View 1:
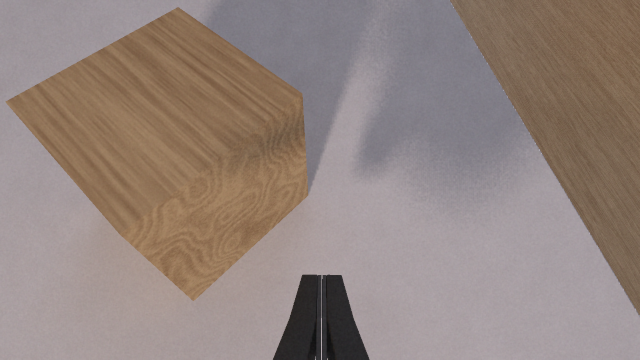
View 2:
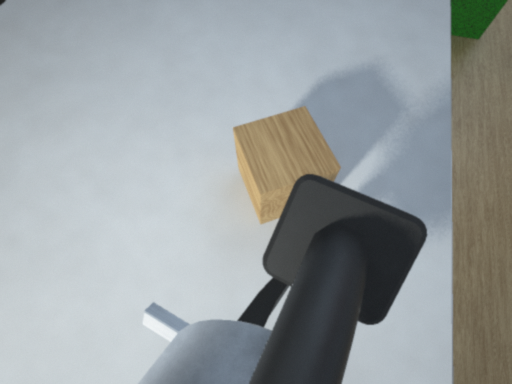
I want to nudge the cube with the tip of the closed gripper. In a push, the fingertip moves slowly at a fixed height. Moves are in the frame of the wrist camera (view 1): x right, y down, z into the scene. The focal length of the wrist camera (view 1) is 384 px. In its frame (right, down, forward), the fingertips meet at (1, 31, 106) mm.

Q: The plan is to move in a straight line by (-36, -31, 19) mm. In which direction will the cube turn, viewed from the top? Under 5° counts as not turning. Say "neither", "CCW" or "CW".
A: neither
